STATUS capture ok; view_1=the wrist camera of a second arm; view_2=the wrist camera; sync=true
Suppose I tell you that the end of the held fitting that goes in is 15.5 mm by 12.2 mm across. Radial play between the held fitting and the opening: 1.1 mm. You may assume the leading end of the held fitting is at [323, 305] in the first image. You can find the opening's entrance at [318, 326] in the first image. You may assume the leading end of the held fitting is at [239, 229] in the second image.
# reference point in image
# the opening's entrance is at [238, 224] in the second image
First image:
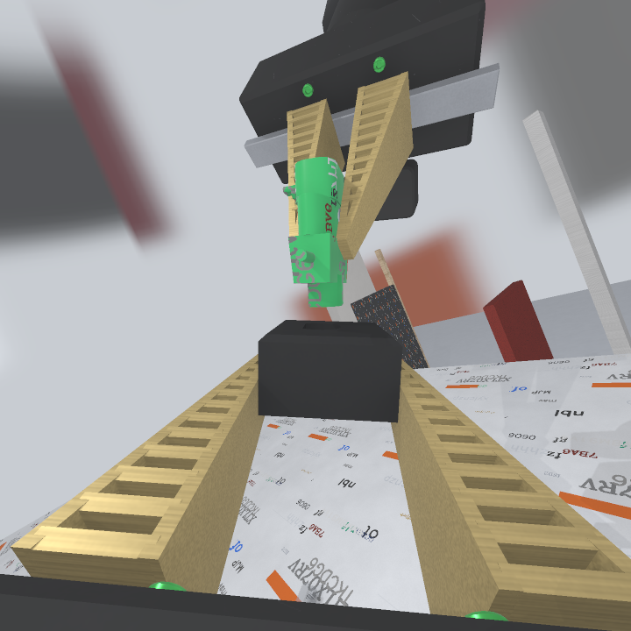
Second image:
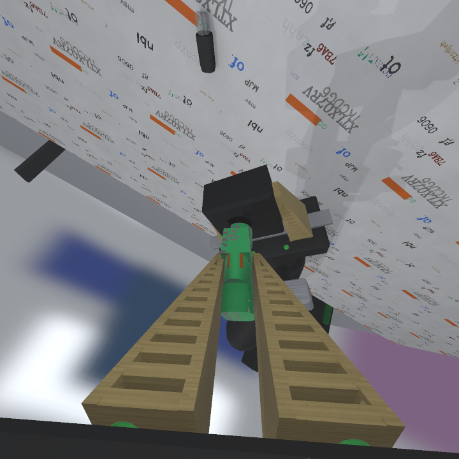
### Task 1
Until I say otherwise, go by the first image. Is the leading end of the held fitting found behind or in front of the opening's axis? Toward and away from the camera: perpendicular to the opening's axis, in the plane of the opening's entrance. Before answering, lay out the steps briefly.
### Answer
The first image: tip at [323, 305], opening at [318, 326]
The second image: tip at [239, 229], opening at [238, 224]
Let g be the gap along the axis, d the offset away from the first image's camera, and s the offset to the right in the first image
s ≈ 1.9 mm
In the first image it looks 8.2 mm out along the axis: 0.99 g + 0.14 d = 8.2
In the second image it looks 3.2 mm out along the axis: 0.81 g - 0.55 d - 0.2 s = 3.2
Solving: g = 7.6 mm, d = 4.7 mm
So: Behind

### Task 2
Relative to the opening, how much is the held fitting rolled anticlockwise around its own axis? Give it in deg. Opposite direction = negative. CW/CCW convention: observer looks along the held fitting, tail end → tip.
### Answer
-13

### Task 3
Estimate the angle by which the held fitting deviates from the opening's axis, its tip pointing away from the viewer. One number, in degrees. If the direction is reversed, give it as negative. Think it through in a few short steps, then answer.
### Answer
If it were straight, the held fitting would be seen about 86° from end-on
It's seen about 86° from end-on
Its tail end leans 86 - 86 = 0°
So: 0

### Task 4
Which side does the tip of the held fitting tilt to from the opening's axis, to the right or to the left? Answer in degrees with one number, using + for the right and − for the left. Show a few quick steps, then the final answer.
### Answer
Tip at [323, 305]
50 mm back along its center line: [320, 174]
If it were straight, that would be at [327, 173]
The difference has a component of 6.8 px to the left
At about 2.64 px/mm, that's 6.8 / 2.64 = 2.6 mm
Its tail end leans asin(2.6 / 50) = 3° that way, so its tip points to the right
So: 3
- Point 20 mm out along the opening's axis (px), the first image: [319, 273]
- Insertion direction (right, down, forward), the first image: [-0.02, 0.99, 0.12]
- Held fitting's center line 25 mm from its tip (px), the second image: [238, 267]
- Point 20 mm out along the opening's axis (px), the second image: [240, 251]
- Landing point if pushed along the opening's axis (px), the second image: [238, 219]
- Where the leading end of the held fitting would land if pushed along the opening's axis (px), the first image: [323, 324]
